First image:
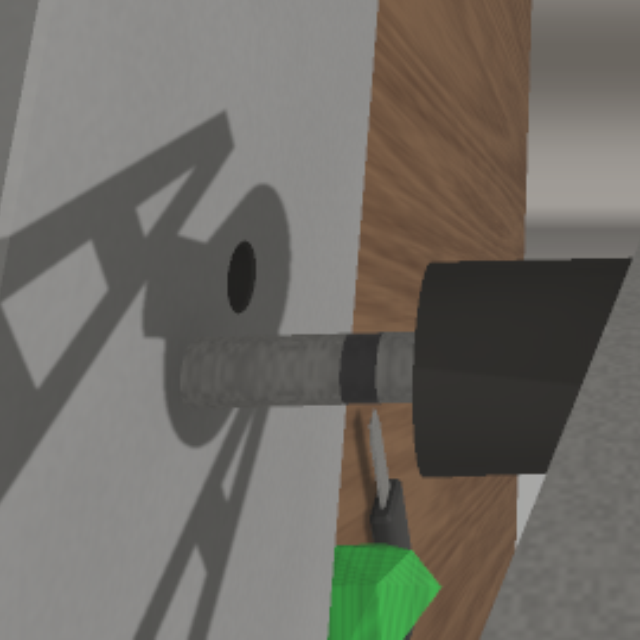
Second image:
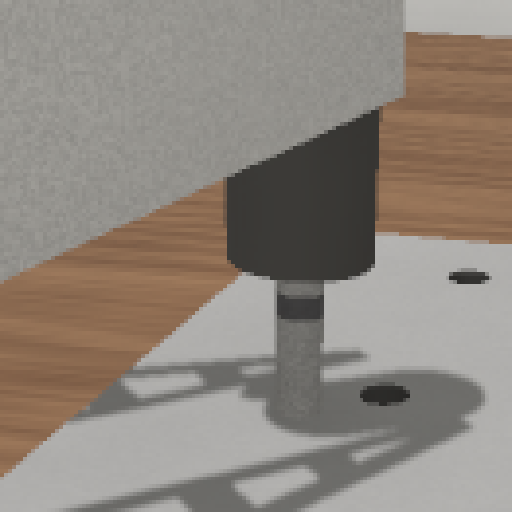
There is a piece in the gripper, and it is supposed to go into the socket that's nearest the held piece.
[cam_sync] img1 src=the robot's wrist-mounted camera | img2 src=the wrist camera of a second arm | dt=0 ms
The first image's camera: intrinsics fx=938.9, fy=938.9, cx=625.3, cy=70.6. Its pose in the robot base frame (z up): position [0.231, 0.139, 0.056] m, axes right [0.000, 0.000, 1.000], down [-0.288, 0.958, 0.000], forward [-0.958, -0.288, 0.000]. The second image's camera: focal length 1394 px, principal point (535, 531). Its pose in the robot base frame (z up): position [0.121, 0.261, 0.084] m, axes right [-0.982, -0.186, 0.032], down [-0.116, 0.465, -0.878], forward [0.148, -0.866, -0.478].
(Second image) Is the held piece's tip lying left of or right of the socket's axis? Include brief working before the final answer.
Leading end at (298, 410), socket at (384, 394)
Gap along the axis ≈ 0.3 mm
Pushed straight in, it lands at (298, 413)
Its miss has a component of 86.6 px left
Scale that way ≈ 10.03 px/mm
Offset = 86.6 / 10.03 = 8.6 mm
So: Left
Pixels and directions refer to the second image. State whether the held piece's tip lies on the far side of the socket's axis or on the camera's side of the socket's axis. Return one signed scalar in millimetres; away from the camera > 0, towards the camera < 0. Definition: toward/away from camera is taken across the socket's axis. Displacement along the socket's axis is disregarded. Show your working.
The second image: leading end at (298, 410), socket at (384, 394)
The first image: leading end at (193, 372), socket at (242, 276)
Let g be the gap along the axis, d the offset away from the second image's camera, and s the offset to the right in the second image
s ≈ -8.6 mm
In the second image it looks -1.5 mm out along the axis: 0.92 g + 0.39 d + 0.01 s = -1.5
In the first image it looks 6.2 mm across the axis (down is positive): -0.97 d - 0.24 s = 6.2
Solving: g = 0.3 mm, d = -4.3 mm
So: -4.3
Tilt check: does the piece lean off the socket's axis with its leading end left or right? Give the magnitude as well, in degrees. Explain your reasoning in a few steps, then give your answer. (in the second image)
Leading end at (298, 410)
20 mm back along its center line: (301, 209)
If it were straight, that would be at (287, 209)
The difference has a component of 13.7 px right
At about 11.01 px/mm, that's 13.7 / 11.01 = 1.2 mm
Its rear end leans asin(1.2 / 20) = 3° that way, so its leading end points left
So: Left, 3°
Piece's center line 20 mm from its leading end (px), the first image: (499, 364)
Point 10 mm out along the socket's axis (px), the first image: (375, 276)
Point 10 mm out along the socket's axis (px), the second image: (382, 300)
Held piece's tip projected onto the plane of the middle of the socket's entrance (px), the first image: (189, 372)
